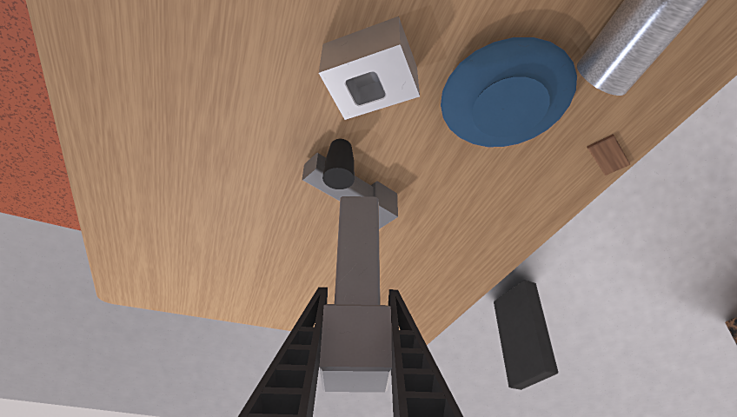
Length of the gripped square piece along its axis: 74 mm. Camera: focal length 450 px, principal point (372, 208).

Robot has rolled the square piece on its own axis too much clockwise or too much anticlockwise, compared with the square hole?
clockwise

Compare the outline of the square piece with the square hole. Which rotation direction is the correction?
Counterclockwise

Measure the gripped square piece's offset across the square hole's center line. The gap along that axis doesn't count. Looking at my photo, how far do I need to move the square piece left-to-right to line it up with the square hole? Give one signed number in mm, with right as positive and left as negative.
+1.4 mm

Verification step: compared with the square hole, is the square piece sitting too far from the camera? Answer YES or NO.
YES

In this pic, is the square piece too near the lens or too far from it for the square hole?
Too far

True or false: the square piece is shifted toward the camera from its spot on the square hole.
False
